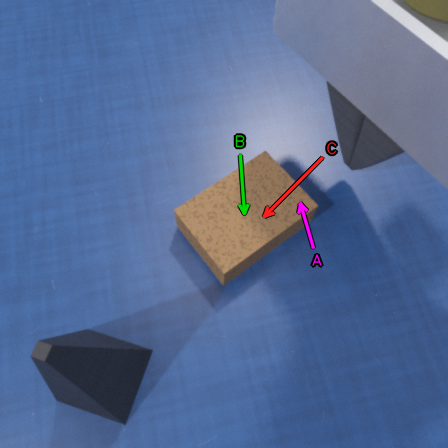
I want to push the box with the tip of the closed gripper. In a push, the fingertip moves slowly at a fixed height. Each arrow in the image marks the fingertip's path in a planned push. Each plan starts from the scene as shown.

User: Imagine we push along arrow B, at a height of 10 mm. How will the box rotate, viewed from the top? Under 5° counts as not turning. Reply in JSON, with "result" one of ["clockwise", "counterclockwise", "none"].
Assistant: {"result": "clockwise"}

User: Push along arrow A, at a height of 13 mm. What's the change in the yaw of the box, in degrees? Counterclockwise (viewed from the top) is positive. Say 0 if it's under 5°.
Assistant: 25
